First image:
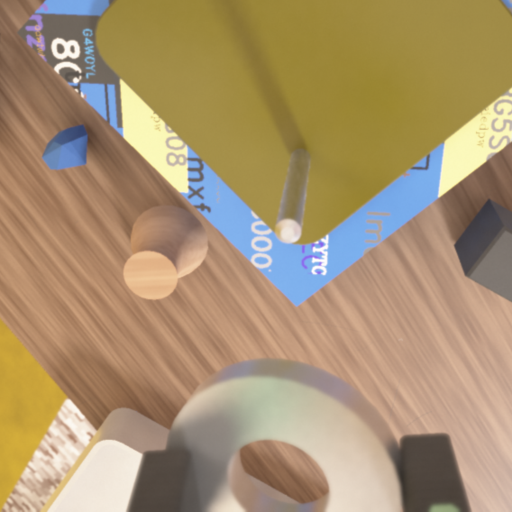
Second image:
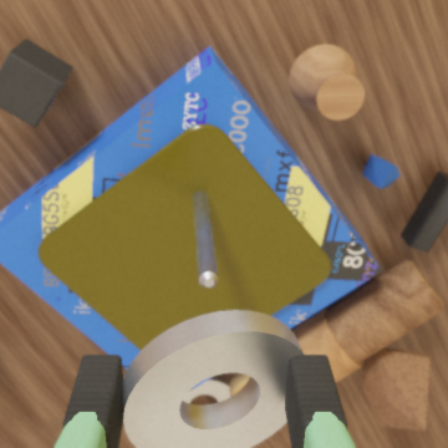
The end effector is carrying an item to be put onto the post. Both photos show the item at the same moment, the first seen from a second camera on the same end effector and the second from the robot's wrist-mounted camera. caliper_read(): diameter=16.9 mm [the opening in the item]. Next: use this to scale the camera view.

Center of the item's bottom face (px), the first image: (287, 461)
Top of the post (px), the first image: (287, 233)
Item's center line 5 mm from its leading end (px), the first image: (279, 482)
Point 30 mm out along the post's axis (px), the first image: (276, 300)
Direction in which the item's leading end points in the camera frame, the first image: [0.25, -0.28, 0.93]
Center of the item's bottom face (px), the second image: (213, 378)
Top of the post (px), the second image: (208, 283)
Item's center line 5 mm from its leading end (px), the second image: (219, 398)
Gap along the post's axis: 0.0536 m
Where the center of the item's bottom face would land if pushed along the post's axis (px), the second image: (201, 237)
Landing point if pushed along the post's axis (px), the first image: (303, 297)
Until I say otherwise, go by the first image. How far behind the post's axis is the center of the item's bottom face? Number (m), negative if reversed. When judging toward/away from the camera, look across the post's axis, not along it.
0.0162
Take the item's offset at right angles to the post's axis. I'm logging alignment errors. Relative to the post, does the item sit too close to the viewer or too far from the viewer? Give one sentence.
It sits too far from the viewer.
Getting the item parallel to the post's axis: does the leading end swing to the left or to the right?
Left
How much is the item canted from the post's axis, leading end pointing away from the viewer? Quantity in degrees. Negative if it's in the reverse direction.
3
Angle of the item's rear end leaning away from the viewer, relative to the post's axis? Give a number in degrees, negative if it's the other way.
-3
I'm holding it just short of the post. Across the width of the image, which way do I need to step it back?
To the left.
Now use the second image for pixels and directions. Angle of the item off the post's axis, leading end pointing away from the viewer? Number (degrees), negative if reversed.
-6
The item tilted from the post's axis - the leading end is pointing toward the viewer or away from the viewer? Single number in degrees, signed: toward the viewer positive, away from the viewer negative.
6
